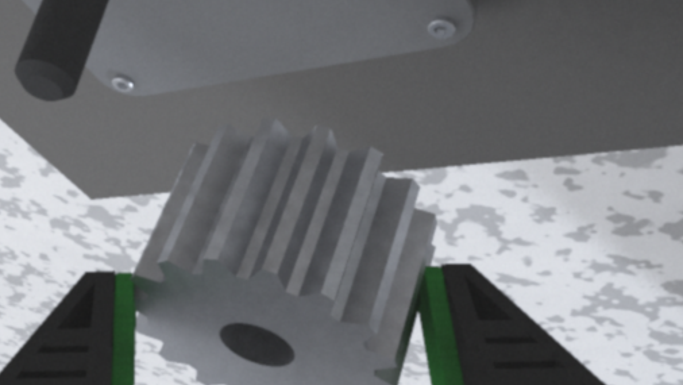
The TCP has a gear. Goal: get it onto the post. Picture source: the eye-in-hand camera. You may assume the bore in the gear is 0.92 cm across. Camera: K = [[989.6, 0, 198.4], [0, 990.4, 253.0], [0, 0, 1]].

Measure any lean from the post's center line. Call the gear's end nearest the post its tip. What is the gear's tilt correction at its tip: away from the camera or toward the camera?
The tip needs 6° toward the camera.
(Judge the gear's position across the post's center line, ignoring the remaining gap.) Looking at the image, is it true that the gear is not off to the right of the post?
No
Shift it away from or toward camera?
Away
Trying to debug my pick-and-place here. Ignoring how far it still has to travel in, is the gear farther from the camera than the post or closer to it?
Closer
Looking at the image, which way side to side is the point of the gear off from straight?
Right
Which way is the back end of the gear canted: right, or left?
It's canted left.
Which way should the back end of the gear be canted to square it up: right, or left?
It should be canted right.
